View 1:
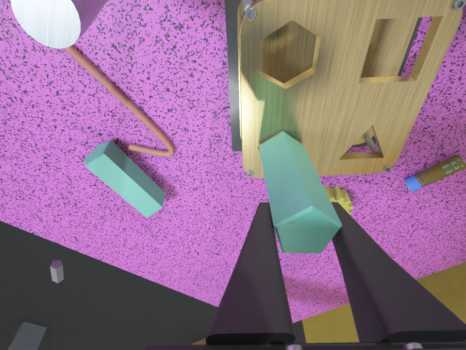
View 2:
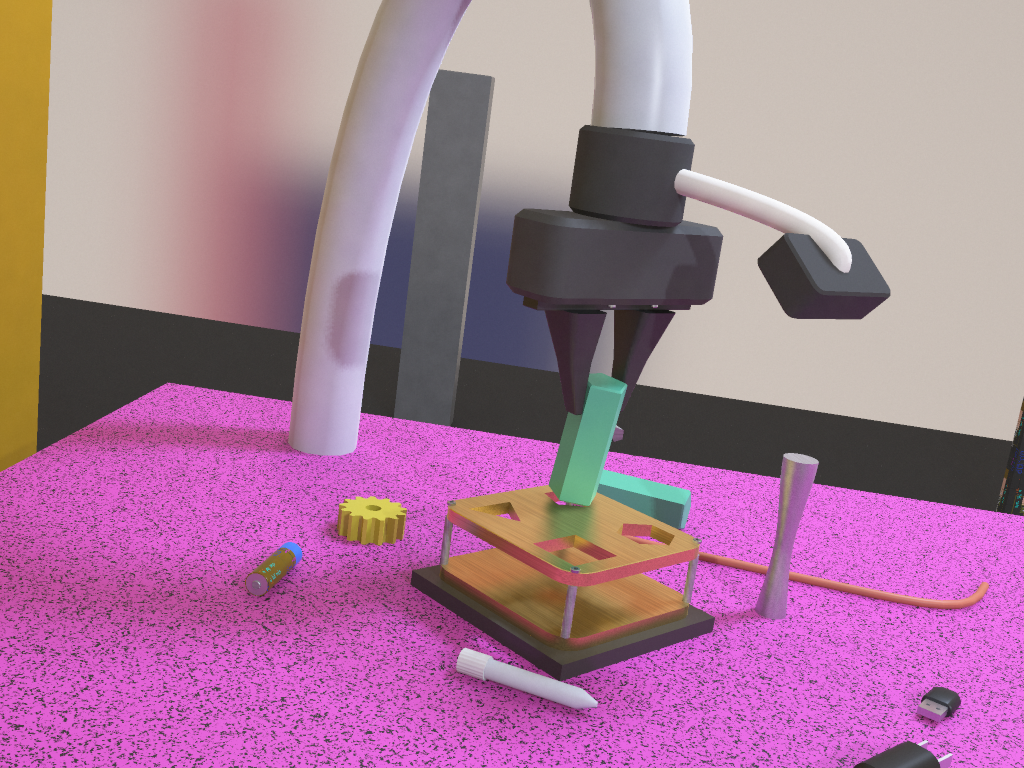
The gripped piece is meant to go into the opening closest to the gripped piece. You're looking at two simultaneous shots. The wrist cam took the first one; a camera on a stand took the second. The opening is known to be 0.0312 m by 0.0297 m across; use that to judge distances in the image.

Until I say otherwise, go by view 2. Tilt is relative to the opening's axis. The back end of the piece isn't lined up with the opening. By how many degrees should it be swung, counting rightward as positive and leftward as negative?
-6°
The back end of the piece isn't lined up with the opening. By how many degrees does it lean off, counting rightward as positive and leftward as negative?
+6°
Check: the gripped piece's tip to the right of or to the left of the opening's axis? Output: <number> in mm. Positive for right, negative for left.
1
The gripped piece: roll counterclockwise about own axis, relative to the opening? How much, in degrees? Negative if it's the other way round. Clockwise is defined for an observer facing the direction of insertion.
-3
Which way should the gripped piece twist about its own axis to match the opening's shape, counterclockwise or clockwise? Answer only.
Counterclockwise
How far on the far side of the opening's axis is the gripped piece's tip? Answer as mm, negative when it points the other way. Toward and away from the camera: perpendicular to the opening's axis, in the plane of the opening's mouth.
-1
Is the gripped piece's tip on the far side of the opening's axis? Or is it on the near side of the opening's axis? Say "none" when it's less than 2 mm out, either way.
none
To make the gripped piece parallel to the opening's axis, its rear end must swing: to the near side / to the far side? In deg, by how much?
Far side, 6 deg
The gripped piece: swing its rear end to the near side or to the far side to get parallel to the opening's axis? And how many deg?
Far side, 6 deg
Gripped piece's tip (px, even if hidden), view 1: (280, 152)
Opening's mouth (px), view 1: (279, 151)
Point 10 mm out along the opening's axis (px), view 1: (282, 160)
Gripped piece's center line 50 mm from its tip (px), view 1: (295, 198)
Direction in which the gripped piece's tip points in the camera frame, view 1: [-0.01, -0.55, 0.84]
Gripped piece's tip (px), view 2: (572, 495)
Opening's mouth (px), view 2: (570, 498)
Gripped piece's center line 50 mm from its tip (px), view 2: (592, 421)
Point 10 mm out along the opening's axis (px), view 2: (572, 482)
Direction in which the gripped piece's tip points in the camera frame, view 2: [-0.23, 0.91, 0.33]
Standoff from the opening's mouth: 2 mm
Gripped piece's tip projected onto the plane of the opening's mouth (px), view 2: (571, 498)
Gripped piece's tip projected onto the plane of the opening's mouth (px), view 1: (279, 150)
